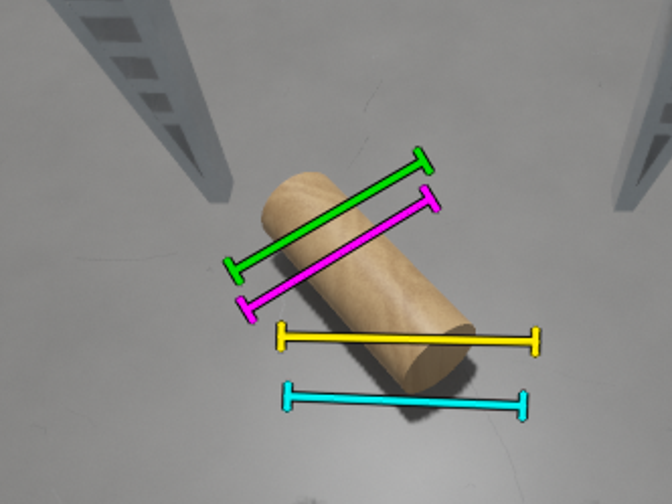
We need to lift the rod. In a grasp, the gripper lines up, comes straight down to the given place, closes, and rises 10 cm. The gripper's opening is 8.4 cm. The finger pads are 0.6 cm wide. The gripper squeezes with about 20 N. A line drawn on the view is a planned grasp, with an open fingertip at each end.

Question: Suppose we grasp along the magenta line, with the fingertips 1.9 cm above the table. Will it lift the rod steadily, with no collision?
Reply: Yes
